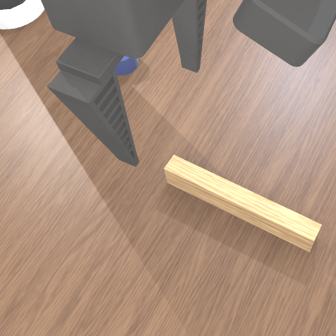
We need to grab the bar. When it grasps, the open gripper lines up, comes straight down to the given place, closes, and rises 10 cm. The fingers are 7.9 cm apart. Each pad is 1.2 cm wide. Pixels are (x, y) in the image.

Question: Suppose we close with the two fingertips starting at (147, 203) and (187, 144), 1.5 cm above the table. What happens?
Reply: It's held firmly, and lifts cleanly.
